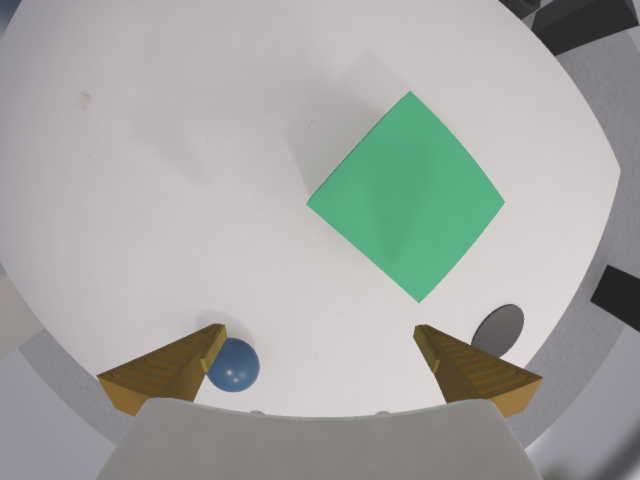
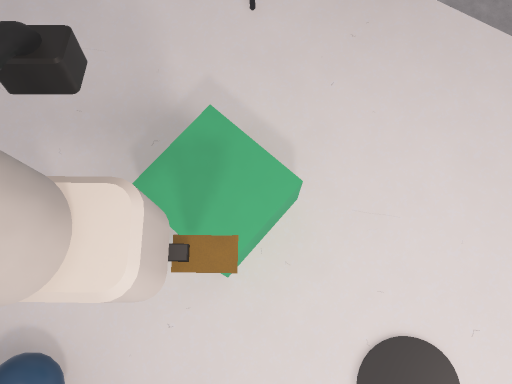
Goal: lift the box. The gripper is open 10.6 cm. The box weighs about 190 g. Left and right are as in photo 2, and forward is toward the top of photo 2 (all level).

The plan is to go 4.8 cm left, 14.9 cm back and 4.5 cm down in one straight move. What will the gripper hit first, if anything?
Nothing
